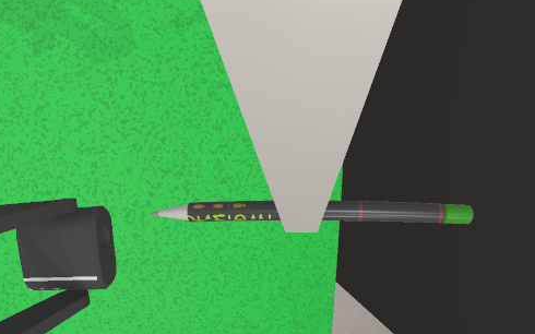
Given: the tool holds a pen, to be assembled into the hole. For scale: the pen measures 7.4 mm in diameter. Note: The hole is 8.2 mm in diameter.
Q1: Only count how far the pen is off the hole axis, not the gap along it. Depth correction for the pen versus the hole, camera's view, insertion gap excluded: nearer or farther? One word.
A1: nearer
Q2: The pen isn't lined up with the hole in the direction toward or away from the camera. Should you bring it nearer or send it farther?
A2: Nearer
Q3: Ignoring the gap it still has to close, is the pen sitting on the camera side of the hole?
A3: No
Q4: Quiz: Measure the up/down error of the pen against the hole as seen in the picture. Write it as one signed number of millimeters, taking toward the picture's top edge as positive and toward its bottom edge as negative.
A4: +8.1 mm
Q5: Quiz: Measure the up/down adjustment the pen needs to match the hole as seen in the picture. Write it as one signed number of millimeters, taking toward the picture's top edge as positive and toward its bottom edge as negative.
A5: -8.1 mm
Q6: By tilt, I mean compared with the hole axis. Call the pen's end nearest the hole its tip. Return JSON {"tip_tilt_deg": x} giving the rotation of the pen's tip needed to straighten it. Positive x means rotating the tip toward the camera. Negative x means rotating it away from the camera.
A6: {"tip_tilt_deg": 5}
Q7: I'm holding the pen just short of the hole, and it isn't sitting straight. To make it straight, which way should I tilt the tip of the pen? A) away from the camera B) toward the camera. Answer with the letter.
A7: B
